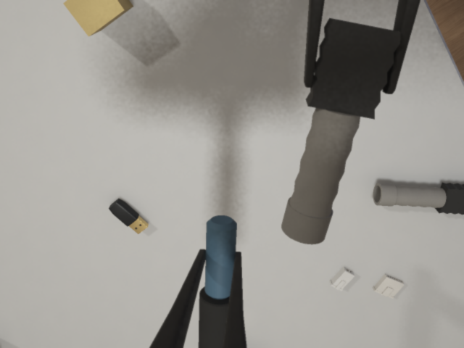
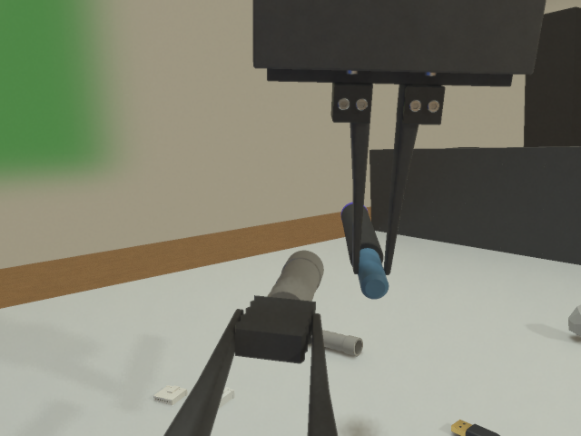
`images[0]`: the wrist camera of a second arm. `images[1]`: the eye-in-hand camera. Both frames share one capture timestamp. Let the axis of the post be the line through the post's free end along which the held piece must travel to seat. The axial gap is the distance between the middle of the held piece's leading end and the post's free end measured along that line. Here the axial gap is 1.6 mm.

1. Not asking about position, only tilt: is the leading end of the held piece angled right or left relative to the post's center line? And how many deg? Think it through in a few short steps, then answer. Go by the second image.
Leading end at (304, 268)
50 mm back along its center line: (285, 308)
If it were straight, that would be at (303, 321)
The difference has a component of 15.7 px left
At about 2.56 px/mm, that's 15.7 / 2.56 = 6.1 mm
Its back end leans asin(6.1 / 50) = 7° that way, so its leading end points right
Answer: Right, 7 degrees
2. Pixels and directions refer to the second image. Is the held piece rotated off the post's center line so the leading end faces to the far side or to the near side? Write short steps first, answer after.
Leading end at (304, 268)
50 mm back along its center line: (285, 308)
If it were straight, that would be at (303, 321)
The difference has a component of 13.9 px to the near side
At about 2.31 px/mm, that's 13.9 / 2.31 = 6.0 mm
Its back end leans asin(6.0 / 50) = 7° that way, so its leading end points to the far side
Answer: Far side
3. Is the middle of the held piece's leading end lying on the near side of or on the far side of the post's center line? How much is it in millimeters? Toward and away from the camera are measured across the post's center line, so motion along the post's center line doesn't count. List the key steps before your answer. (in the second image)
The second image: leading end at (304, 268), post at (375, 288)
The first image: leading end at (302, 231), post at (221, 219)
Let g be the gap along the axis, d the offset away from the second image's camera, and s the offset to the right in the second image
s ≈ -32.5 mm
In the second image it looks -17.5 mm out along the axis: 0.45 g + 0.88 d + 0.13 s = -17.5
In the first image it looks -3.9 mm out along the axis: 0.91 g + 0.42 d - 0.04 s = -3.9
Solving: g = 1.6 mm, d = -15.9 mm
Answer: Near side, 15.9 mm
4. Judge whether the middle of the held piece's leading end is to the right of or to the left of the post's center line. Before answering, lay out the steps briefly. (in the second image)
Leading end at (304, 268), post at (375, 288)
Gap along the axis ≈ 1.6 mm
Pushed straight on, it lands at (304, 267)
Its miss has a component of 66.8 px left
Scale that way ≈ 2.05 px/mm
Offset = 66.8 / 2.05 = 32.6 mm
Answer: Left
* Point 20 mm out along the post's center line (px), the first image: (223, 177)
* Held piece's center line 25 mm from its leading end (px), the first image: (318, 178)
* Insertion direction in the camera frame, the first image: [-0.04, 0.95, 0.31]
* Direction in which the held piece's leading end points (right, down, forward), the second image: [0.17, -0.21, 0.96]
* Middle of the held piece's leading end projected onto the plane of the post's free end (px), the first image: (302, 235)
